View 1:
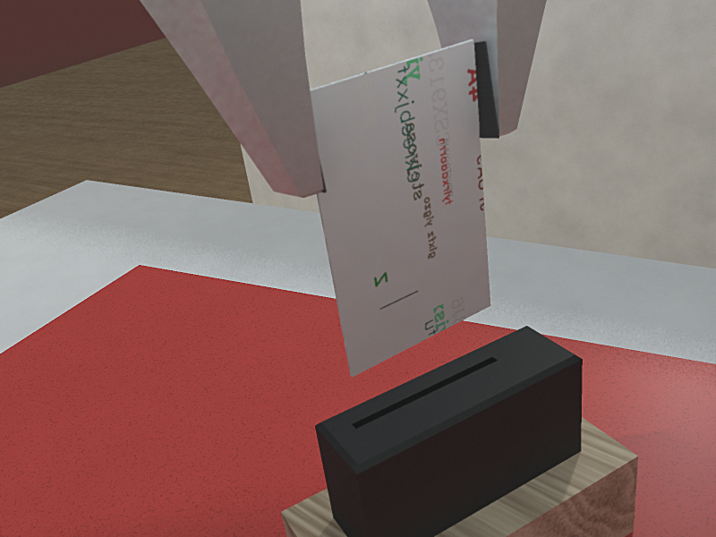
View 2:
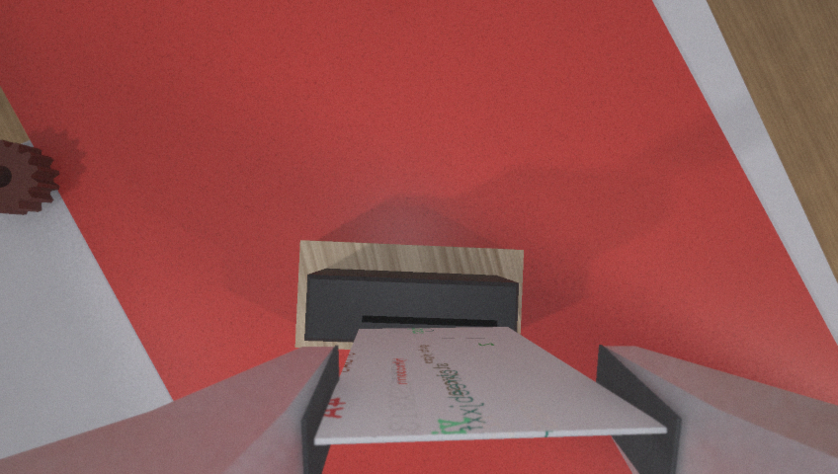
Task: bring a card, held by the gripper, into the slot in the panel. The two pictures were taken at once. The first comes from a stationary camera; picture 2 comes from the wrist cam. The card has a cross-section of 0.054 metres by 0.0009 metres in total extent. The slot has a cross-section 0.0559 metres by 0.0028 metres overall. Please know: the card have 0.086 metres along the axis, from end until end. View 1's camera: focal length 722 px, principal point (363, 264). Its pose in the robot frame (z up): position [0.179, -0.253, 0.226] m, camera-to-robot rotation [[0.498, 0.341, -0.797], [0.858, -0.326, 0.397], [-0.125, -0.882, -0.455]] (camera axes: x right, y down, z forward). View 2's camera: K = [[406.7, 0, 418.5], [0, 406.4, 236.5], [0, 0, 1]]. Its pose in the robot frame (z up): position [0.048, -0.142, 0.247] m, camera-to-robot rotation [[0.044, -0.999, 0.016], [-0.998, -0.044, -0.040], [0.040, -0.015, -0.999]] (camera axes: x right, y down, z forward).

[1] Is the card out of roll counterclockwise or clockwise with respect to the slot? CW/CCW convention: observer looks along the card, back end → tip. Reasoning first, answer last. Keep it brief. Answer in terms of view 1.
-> Across its tip, its midline runs from (355, 375) to (486, 307)
Matched to the slot, that would run from (353, 373) to (488, 308)
So it's rolled about 2° counterclockwise
Answer: counterclockwise
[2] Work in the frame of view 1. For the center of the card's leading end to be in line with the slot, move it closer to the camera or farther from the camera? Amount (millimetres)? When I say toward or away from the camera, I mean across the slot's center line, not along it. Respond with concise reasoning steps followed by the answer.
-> Tip at (424, 339), slot at (427, 390)
Gap along the axis ≈ 20.7 mm
Pushed straight in, it lands at (429, 392)
Its miss has a component of 2.0 px closer to the camera
Scale that way ≈ 1.91 px/mm
Offset = 2.0 / 1.91 = 1.0 mm
Answer: farther, 1.0 mm
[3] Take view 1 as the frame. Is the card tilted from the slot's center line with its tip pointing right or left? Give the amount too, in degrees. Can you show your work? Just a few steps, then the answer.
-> Tip at (424, 339)
50 mm back along its center line: (406, 193)
If it were straight, that would be at (408, 190)
The difference has a component of 2.4 px left
At about 3.59 px/mm, that's 2.4 / 3.59 = 0.7 mm
Its back end leans asin(0.7 / 50) = 1° that way, so its tip points right
Answer: right, 1°
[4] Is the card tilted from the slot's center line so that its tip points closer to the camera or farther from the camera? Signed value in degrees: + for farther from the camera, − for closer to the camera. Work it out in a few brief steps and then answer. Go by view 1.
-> Tip at (424, 339)
50 mm back along its center line: (406, 193)
If it were straight, that would be at (408, 190)
The difference has a component of 2.5 px closer to the camera
At about 1.34 px/mm, that's 2.5 / 1.34 = 1.9 mm
Its back end leans asin(1.9 / 50) = 2° that way, so its tip points farther from the camera
Answer: 2
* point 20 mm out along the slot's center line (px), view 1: (422, 339)
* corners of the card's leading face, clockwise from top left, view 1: (354, 374), (485, 306), (487, 307), (356, 375)
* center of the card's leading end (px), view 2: (434, 329)
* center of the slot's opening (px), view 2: (430, 321)
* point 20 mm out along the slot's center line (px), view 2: (433, 331)
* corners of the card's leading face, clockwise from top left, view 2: (362, 328), (504, 326), (504, 329), (362, 331)
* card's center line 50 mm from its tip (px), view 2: (457, 368)
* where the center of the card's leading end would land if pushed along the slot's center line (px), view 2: (430, 318)
